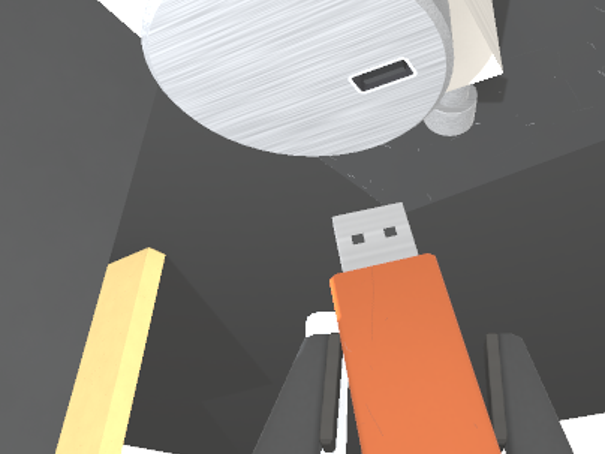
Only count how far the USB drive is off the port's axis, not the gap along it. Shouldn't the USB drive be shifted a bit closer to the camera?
No
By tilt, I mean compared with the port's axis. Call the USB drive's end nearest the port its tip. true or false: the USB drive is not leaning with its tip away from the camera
false
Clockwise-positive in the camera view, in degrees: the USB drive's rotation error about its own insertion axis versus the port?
25°
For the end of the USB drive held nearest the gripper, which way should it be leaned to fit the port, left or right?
left
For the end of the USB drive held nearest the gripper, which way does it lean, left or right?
right
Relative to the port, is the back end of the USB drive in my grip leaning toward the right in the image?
Yes
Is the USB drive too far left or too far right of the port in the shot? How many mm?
Left, 2.6 mm
